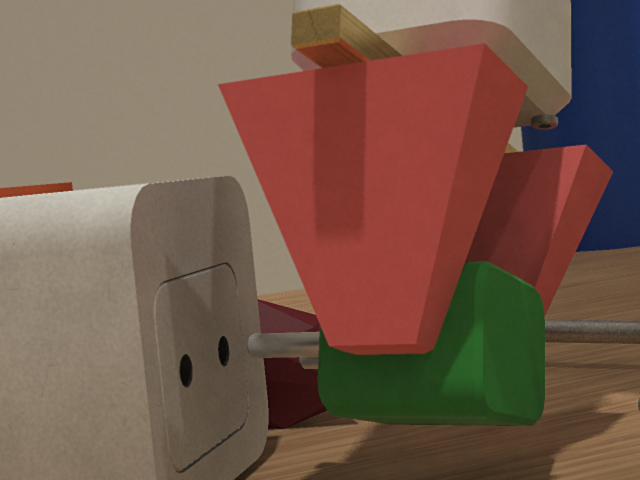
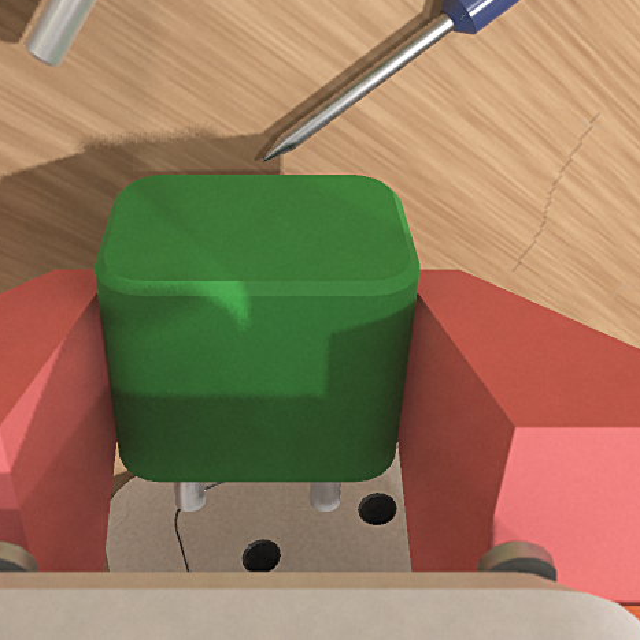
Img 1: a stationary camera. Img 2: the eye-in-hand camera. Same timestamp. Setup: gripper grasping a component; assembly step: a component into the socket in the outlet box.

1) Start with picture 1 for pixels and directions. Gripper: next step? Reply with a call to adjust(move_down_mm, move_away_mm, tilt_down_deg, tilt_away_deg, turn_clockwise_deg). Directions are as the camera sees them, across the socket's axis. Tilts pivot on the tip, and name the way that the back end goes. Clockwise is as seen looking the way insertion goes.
adjust(0.9, -7.4, -1, 12, -18)

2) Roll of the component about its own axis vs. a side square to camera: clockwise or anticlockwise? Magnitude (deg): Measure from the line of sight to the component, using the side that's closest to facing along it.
clockwise, 7 deg
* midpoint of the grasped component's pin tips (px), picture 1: (278, 352)
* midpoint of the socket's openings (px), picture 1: (205, 360)
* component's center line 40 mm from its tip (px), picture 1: (481, 347)
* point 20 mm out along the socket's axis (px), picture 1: (310, 355)
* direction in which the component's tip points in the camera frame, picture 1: [-0.88, 0.06, 0.47]
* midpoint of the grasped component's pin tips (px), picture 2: (257, 501)
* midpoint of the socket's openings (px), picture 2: (319, 532)
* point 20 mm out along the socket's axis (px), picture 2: (296, 446)
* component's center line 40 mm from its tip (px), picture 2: (257, 268)
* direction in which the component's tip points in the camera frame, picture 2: [0.00, 0.83, 0.56]
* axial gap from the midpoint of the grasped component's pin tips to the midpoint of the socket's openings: 11.7 mm
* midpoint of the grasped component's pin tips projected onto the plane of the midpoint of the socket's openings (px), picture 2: (273, 549)
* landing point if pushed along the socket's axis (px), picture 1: (220, 355)

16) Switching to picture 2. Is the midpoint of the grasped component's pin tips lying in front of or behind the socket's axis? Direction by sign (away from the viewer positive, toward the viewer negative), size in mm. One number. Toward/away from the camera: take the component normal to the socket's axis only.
-0.4

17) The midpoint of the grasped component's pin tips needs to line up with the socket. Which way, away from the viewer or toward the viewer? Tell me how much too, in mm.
away, 0.4 mm
